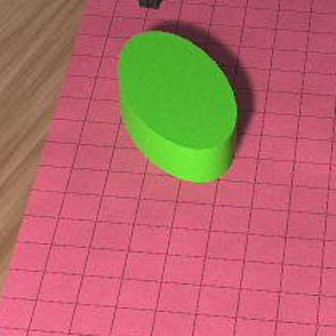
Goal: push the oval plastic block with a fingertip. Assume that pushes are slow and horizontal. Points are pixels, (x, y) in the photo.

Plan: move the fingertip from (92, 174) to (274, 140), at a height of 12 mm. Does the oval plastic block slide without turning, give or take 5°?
No.
